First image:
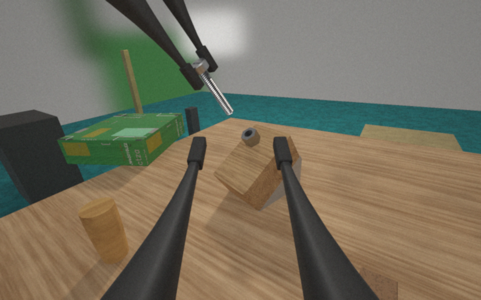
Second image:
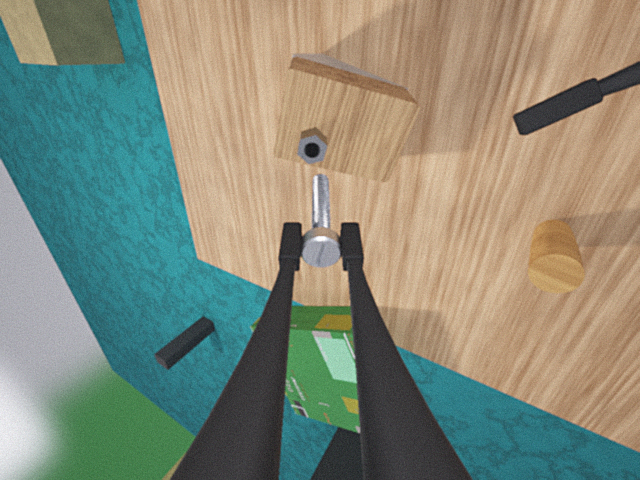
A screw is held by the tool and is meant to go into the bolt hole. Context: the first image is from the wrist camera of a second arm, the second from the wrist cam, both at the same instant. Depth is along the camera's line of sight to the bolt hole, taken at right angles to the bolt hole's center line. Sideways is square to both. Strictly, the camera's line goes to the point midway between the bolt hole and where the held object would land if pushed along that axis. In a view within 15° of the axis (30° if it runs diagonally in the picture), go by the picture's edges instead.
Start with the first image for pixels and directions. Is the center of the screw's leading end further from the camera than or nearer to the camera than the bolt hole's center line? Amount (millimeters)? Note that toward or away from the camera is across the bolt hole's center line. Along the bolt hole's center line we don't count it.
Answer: 3.3 mm nearer
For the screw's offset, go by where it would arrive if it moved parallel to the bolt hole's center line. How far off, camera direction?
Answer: 3.3 mm too close to the camera.
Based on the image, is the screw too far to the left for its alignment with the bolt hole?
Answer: Yes
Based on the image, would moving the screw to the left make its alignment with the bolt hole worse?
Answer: Yes
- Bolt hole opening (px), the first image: (248, 133)
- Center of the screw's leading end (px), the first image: (230, 112)
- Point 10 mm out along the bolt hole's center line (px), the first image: (244, 127)
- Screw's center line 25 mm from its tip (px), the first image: (215, 91)
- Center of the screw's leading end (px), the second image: (320, 180)
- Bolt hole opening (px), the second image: (312, 150)
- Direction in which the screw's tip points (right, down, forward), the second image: [0.00, -0.65, 0.76]
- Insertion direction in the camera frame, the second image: [0.00, -0.64, 0.77]
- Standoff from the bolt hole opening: 35.7 mm
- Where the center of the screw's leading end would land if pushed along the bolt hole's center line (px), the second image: (320, 150)
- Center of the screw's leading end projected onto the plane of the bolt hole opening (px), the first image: (246, 137)
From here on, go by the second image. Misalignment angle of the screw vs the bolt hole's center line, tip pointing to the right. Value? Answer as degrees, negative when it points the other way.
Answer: -0.3
